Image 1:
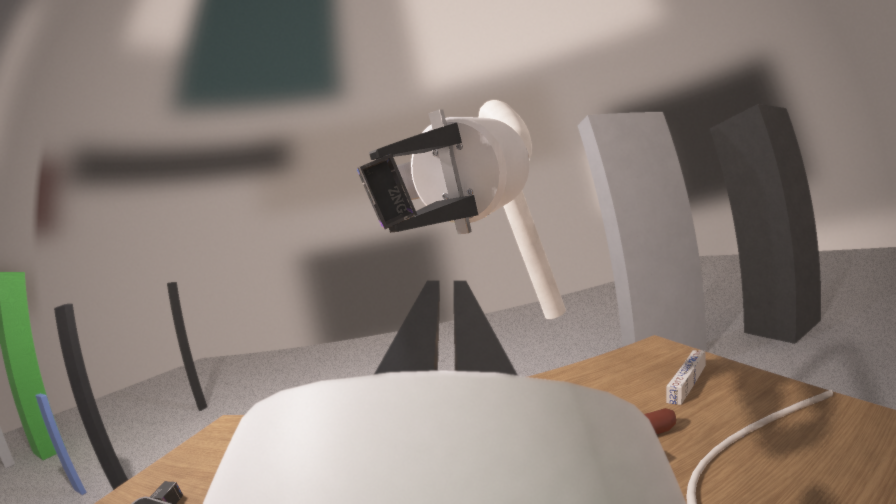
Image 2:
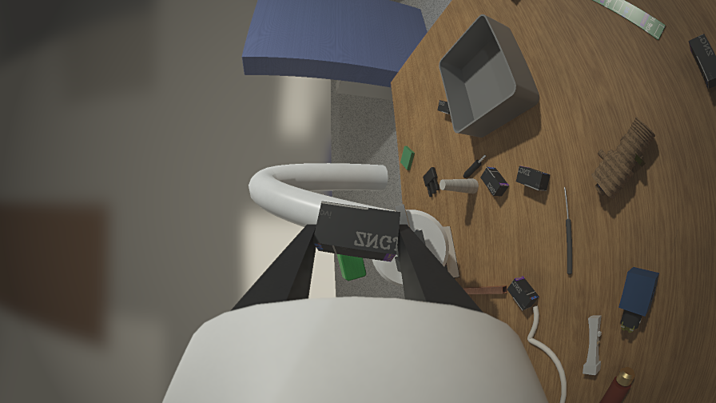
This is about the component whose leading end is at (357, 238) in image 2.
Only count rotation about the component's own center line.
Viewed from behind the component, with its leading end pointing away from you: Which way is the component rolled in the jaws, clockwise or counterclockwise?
Clockwise

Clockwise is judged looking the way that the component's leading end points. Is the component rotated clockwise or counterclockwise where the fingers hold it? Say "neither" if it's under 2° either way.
Clockwise

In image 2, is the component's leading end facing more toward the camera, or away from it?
Away

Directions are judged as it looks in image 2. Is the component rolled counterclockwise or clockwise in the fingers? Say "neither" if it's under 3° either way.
Clockwise

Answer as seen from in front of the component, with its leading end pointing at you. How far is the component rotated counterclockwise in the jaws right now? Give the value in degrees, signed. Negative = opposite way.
8.6
